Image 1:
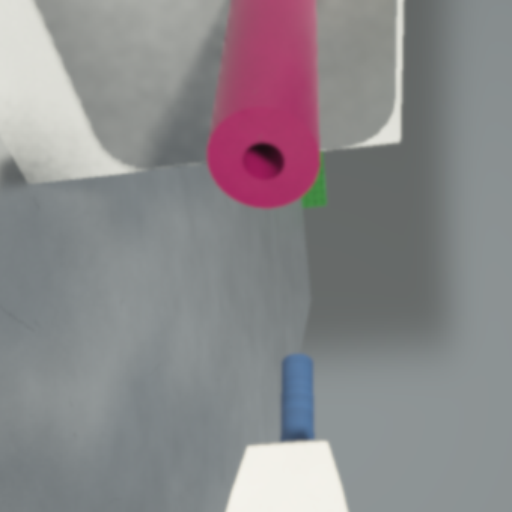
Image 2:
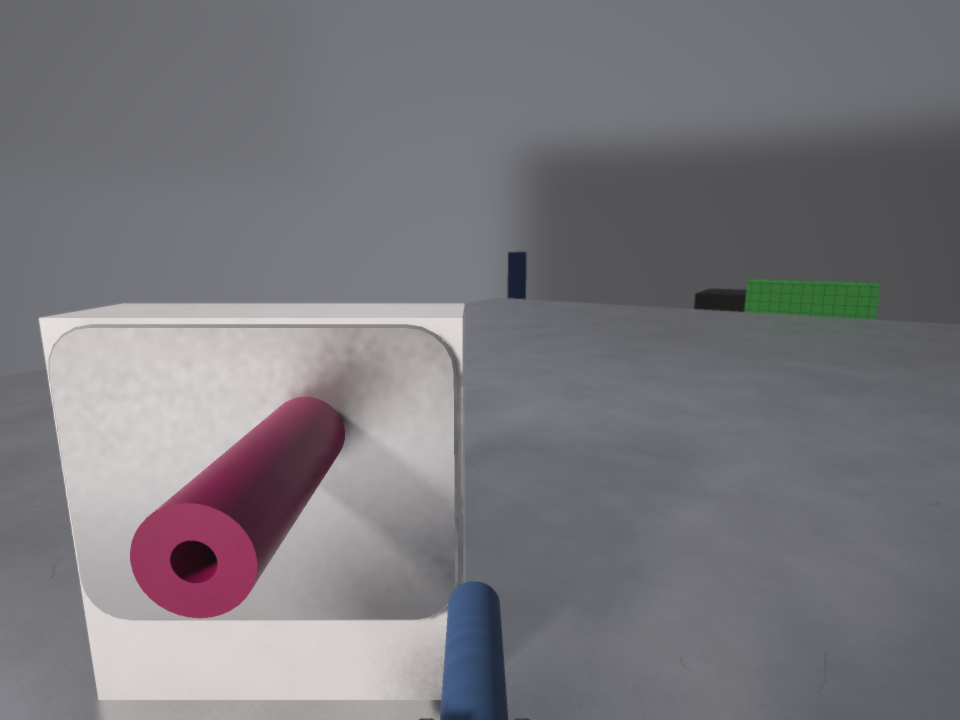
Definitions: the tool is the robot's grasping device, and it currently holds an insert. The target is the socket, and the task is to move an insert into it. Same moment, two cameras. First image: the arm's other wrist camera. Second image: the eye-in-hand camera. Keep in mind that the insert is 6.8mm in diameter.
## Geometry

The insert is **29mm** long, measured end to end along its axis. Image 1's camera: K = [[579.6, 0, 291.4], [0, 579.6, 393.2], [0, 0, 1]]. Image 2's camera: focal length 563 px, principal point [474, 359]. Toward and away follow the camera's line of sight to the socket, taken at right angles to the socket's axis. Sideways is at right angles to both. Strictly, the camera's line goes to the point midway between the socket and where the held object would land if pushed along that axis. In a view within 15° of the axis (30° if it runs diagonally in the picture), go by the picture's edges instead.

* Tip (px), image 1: [297, 363]
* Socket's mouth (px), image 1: [263, 161]
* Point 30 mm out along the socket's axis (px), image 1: [255, 292]
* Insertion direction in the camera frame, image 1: [0.01, -0.83, 0.56]
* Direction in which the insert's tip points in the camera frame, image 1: [0.00, -0.83, 0.56]
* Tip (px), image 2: [474, 604]
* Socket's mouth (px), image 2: [193, 562]
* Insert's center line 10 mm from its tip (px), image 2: [474, 659]
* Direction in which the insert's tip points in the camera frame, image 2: [0.00, -0.19, 0.98]
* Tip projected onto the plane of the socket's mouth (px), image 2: [474, 559]
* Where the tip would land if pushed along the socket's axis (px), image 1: [297, 324]
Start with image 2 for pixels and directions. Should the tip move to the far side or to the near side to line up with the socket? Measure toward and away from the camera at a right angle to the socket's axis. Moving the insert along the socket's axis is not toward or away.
Far side
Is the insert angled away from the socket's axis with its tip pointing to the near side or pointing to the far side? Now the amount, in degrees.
Far side, 0.4°
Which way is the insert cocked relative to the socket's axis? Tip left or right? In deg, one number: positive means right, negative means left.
0.2
